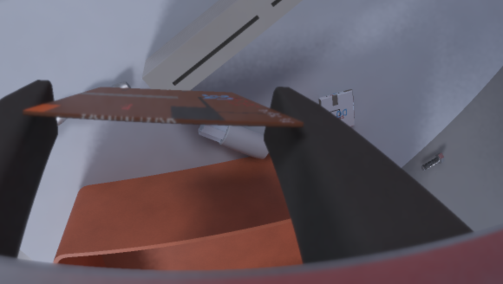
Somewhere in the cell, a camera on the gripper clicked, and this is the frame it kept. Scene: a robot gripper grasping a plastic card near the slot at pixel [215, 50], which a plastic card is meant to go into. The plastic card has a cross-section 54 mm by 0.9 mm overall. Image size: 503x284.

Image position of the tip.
(166, 90)

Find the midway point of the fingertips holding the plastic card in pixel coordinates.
(162, 111)

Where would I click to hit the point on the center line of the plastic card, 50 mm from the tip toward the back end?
(164, 102)

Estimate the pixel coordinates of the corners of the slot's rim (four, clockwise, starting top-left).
(172, 82), (256, 15), (259, 18), (175, 85)

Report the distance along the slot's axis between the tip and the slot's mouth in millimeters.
Hard to tell from nearly end-on: about 34 to 54 mm. A look from the side would help.

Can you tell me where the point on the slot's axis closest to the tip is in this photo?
(228, 71)

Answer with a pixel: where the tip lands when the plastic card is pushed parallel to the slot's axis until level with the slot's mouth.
(165, 66)

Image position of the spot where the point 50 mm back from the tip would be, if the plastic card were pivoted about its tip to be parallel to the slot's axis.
(167, 146)

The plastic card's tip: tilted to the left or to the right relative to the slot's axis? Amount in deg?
Right, 1 degree

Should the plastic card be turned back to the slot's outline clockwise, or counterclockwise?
counterclockwise

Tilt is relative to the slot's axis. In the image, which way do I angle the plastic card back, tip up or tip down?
Tip up

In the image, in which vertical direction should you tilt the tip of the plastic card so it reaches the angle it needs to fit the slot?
Up

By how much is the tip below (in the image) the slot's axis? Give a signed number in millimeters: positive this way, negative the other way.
8.5

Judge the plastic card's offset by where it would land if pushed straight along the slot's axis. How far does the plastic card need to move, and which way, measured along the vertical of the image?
8.5 mm toward the top
